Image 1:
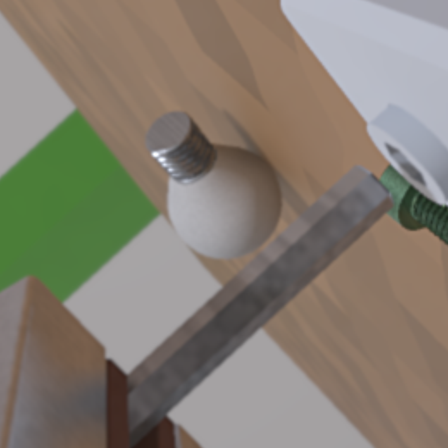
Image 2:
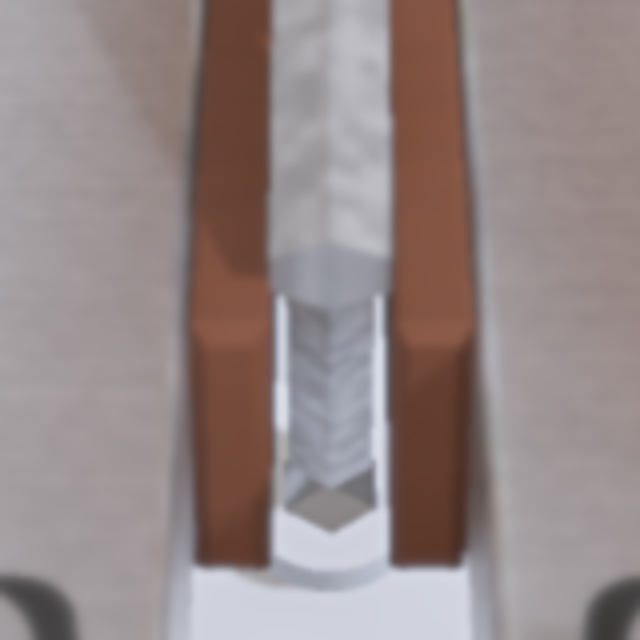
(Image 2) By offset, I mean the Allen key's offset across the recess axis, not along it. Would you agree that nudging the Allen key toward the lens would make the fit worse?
No
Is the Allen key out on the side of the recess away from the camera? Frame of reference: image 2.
Yes
